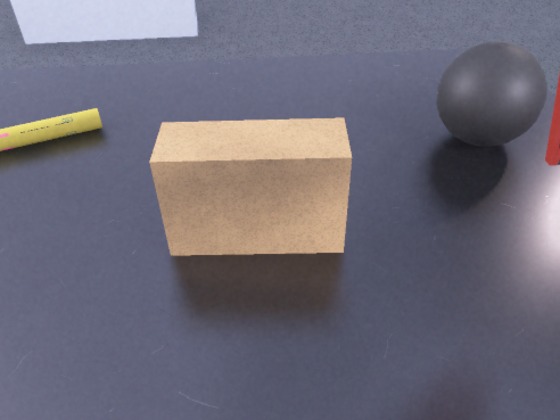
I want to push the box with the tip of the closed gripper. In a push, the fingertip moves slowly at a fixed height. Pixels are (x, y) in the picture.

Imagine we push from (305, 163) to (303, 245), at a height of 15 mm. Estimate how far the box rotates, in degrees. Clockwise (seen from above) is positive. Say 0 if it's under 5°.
47
